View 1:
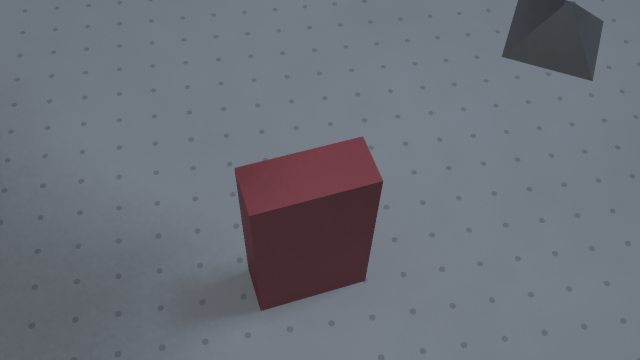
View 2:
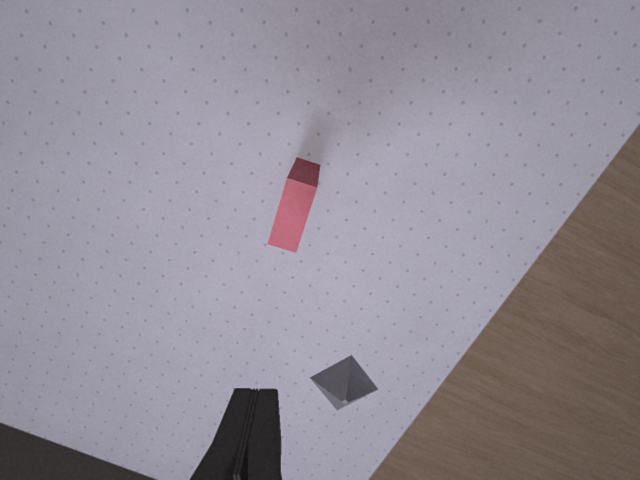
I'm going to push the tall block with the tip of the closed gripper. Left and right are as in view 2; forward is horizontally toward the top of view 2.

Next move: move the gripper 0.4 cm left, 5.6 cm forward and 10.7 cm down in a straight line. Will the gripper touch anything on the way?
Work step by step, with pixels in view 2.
Path of the gripper's tip: (258, 415) to (279, 177)
Height above the table: 18.4 cm to 7.7 cm
Nothing is in the way.
Answer: No.
